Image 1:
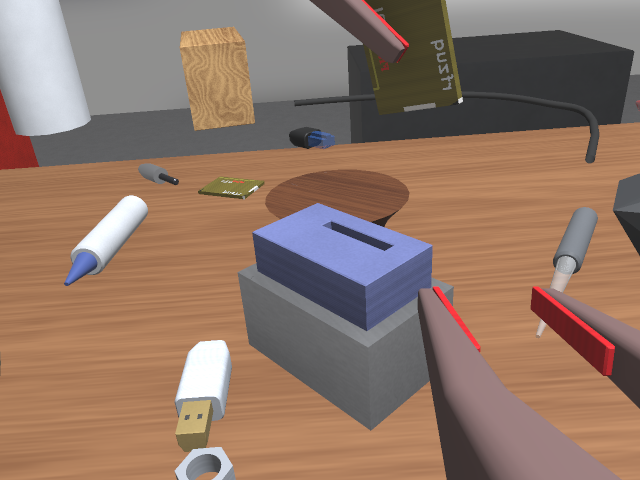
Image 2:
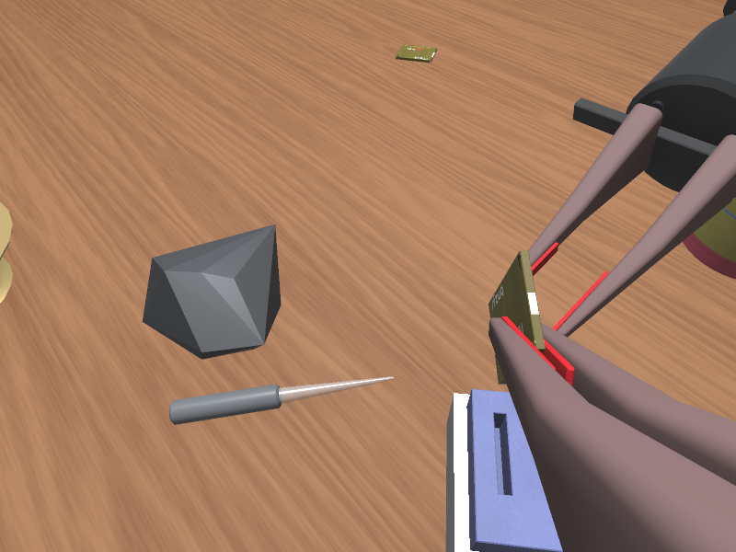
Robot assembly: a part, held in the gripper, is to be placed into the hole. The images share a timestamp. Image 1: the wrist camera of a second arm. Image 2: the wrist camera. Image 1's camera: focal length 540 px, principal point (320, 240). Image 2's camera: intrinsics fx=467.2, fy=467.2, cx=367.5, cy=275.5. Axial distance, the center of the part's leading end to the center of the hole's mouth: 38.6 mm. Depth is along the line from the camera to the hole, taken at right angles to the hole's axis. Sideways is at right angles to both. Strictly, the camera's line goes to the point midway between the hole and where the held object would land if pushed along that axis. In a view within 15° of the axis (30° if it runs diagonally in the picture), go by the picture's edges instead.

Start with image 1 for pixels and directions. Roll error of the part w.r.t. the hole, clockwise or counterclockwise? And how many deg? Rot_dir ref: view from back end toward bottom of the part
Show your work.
Across its bottom, its midline runs from (381, 114) to (461, 103)
Matched to the hole, that would run from (384, 112) to (458, 104)
So it's rolled about 6° counterclockwise
Answer: Counterclockwise, 6°
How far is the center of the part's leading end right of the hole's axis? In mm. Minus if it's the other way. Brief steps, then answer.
Bottom at (418, 109), hole at (356, 234)
Gap along the axis ≈ 38.6 mm
Pushed straight in, it lands at (416, 242)
Its miss has a component of 60.3 px right
Scale that way ≈ 3.4 px/mm
Offset = 60.3 / 3.4 = 17.7 mm
Answer: +17.7
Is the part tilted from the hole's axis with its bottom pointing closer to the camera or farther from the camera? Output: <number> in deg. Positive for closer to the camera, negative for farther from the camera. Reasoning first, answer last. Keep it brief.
If it were straight, the part would be seen about 76° from end-on
It's seen about 81° from end-on
Its back end leans 81 - 76 = 5° farther from the camera, so its bottom points closer to the camera
Answer: +5
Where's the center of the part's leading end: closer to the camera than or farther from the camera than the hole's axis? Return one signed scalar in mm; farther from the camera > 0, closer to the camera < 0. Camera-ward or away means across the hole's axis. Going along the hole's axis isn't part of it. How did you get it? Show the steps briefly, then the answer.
Image 1: bottom at (418, 109), hole at (356, 234)
Image 2: bottom at (496, 342), hole at (502, 451)
Let g be the gap along the axis, d the offset away from image 1's camera, and s the offset to the right in image 1
s ≈ 17.7 mm
In image 1 it looks 31.4 mm out along the axis: 0.89 g + 0.46 d - 0.03 s = 31.4
In image 2 it looks 24.9 mm out along the axis: 0.38 g - 0.87 d + 0.31 s = 24.9
Solving: g = 38.7 mm, d = -5.4 mm
Answer: -5.4
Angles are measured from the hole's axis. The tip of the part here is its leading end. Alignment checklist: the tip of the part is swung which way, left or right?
right
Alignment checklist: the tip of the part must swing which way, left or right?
left
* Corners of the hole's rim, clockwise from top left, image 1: (321, 224), (330, 220), (393, 244), (384, 250)
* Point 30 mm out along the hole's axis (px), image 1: (352, 138)
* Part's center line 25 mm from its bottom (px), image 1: (398, 6)
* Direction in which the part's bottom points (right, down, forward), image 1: [0.26, 0.90, 0.34]
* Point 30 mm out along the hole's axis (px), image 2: (523, 414)
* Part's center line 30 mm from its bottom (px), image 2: (529, 301)
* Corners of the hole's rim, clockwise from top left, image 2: (493, 412), (506, 413), (512, 495), (498, 493)
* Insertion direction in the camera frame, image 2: [0.04, 0.63, 0.77]
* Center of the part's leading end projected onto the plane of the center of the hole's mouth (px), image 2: (477, 400)
